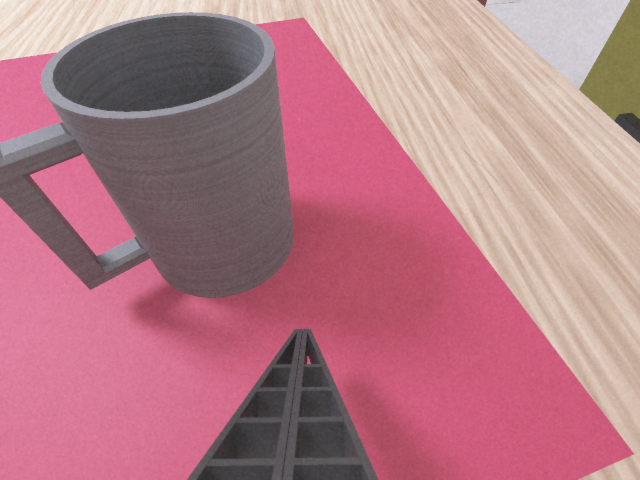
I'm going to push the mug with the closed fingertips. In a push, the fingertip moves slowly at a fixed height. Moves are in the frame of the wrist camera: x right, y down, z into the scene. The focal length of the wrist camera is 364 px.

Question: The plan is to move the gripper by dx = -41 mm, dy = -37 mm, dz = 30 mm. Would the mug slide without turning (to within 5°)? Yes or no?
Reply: Yes

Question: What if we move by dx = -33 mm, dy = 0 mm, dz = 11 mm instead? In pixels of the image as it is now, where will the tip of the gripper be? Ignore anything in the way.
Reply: (225, 332)

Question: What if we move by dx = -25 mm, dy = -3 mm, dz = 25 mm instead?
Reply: (250, 319)

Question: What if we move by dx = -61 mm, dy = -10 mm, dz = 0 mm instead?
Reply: (145, 314)
